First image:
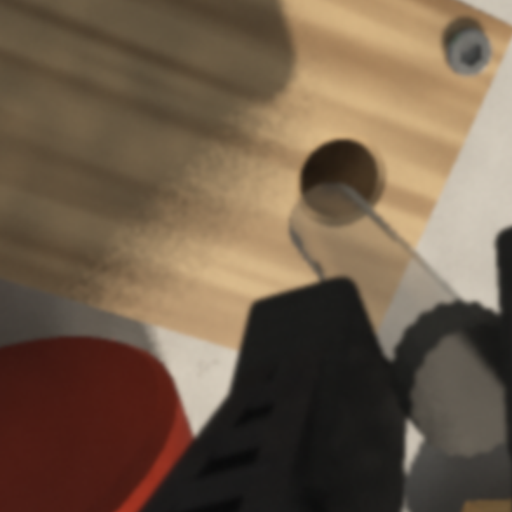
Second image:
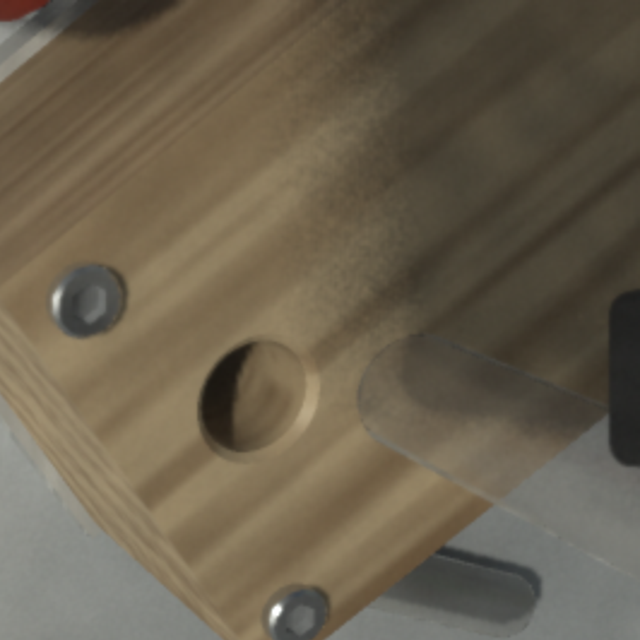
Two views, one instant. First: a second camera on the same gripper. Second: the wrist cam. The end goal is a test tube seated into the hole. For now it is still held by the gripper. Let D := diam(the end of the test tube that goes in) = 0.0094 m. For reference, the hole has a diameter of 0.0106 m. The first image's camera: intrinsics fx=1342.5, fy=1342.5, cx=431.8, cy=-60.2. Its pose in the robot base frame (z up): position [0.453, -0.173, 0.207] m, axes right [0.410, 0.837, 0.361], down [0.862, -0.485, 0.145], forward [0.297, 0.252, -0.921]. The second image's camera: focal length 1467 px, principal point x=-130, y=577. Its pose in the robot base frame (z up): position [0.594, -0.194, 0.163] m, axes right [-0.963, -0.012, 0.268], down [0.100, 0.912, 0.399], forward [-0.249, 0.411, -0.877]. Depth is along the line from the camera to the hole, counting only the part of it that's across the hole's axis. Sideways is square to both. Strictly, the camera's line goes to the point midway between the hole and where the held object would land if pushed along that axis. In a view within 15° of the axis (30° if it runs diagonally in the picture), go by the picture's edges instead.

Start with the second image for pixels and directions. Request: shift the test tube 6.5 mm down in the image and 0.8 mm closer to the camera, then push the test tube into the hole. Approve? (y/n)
Yes. It's already straight, so go ahead.
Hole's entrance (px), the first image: x=340, y=180
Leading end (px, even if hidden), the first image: x=326, y=219
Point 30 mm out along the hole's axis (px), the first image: x=424, y=267
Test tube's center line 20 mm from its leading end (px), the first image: x=381, y=282
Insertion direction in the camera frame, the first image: [-0.36, -0.15, 0.92]
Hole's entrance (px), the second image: x=258, y=399
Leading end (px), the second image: x=402, y=387
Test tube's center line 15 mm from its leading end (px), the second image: x=529, y=446
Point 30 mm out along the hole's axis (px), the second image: x=465, y=520
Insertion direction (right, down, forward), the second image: [-0.27, -0.40, 0.88]
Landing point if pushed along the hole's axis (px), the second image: x=303, y=338
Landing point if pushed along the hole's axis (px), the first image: x=291, y=179
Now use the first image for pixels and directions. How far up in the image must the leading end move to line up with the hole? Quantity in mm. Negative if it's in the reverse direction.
-1.0
